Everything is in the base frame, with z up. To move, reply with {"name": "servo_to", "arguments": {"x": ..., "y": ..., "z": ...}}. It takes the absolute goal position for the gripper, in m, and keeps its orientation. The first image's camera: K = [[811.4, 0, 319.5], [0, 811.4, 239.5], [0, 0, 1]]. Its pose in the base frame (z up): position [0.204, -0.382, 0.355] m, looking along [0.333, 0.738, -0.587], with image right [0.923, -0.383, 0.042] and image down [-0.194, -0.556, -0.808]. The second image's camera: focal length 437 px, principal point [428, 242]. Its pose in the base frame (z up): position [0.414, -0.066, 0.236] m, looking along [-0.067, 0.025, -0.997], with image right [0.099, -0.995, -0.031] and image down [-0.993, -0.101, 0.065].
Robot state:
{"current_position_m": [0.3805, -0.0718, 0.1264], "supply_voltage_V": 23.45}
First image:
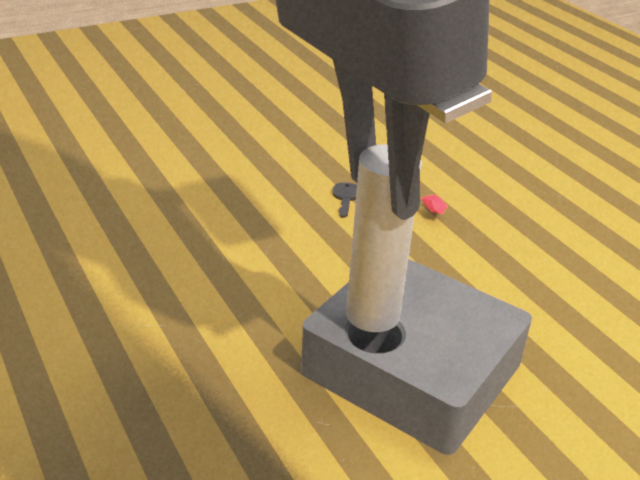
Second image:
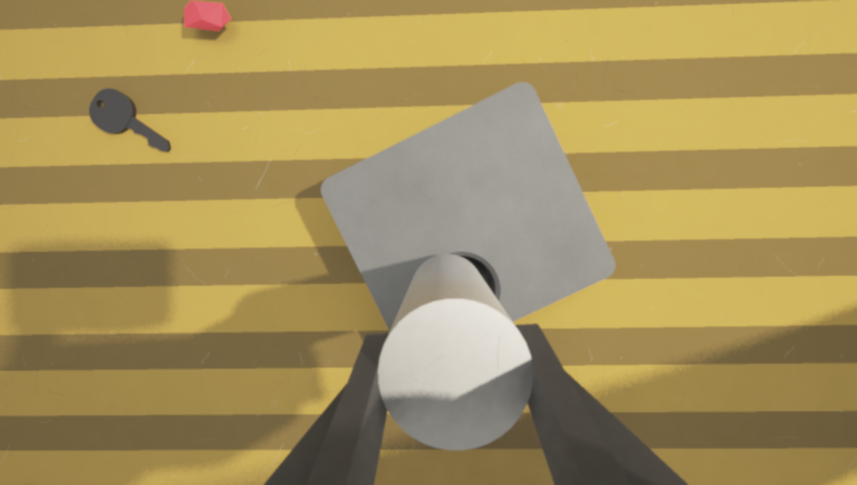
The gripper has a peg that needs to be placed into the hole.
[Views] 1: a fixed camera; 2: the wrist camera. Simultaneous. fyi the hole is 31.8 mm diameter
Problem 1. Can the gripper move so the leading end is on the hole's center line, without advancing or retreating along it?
{"name": "servo_to", "arguments": {"x": 0.3793, "y": -0.0785, "z": 0.1264}}
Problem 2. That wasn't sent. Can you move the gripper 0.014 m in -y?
{"name": "servo_to", "arguments": {"x": 0.3805, "y": -0.0858, "z": 0.1264}}
